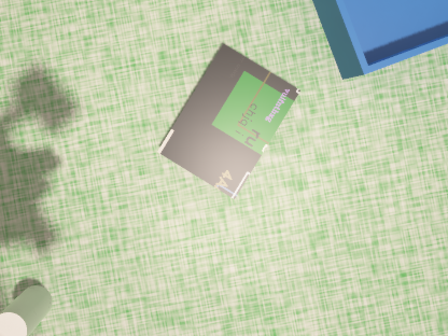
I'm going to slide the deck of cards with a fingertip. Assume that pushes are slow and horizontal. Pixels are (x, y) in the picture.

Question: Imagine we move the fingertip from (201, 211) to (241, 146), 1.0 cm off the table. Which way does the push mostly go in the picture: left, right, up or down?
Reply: up

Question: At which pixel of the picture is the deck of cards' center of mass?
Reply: (228, 120)

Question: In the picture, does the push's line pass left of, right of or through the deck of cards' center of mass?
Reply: Right of it

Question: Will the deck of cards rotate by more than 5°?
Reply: Yes.
